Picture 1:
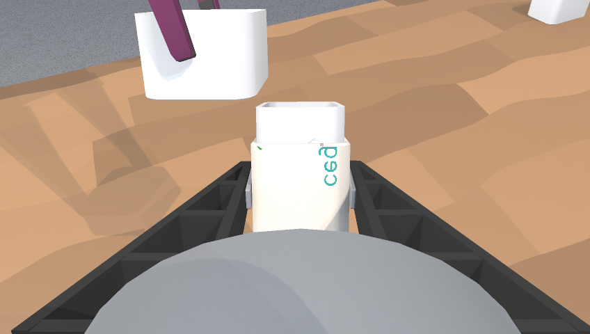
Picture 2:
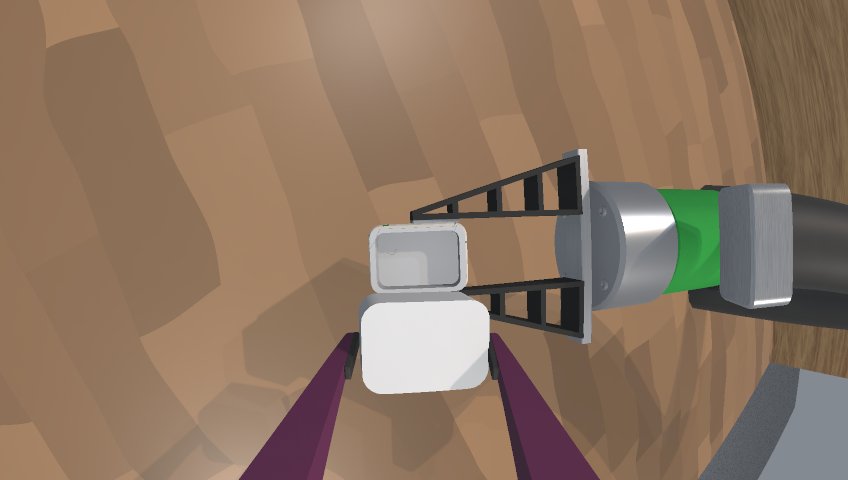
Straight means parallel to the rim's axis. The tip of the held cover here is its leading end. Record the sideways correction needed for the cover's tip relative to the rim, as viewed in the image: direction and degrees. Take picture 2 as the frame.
Right, 10°

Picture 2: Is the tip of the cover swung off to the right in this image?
No.

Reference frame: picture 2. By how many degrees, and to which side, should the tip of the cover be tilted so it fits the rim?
10° to the right

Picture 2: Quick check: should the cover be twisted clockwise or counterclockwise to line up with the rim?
counterclockwise

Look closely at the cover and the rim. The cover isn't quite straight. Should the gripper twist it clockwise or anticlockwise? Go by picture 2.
anticlockwise

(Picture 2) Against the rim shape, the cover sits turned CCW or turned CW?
CW

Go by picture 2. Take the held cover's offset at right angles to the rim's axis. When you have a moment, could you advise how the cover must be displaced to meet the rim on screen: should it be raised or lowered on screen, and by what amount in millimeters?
Raised, 27.4 mm

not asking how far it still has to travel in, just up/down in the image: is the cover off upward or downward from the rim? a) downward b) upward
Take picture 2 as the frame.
a
